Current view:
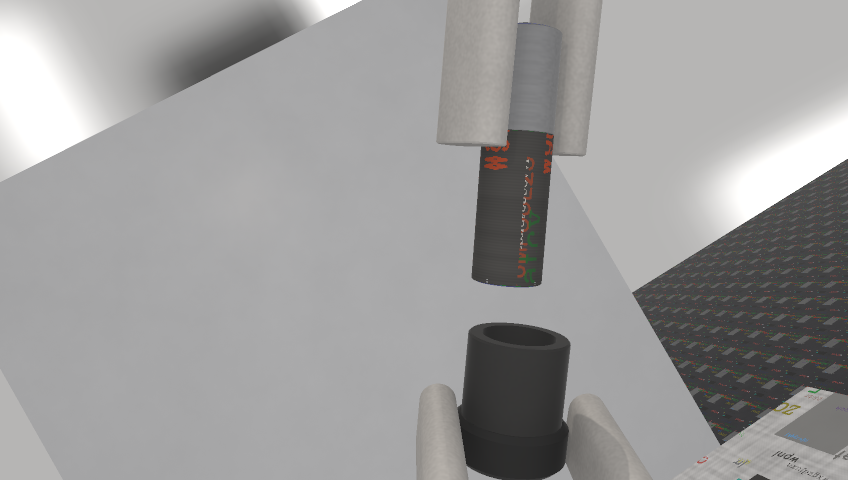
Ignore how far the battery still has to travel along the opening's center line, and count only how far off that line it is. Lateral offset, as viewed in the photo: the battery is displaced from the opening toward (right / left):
Left
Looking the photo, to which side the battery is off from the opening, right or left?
Left
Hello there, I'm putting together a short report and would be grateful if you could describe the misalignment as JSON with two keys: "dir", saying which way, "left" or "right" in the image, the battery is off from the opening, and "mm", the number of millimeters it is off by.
{"dir": "left", "mm": 3.7}
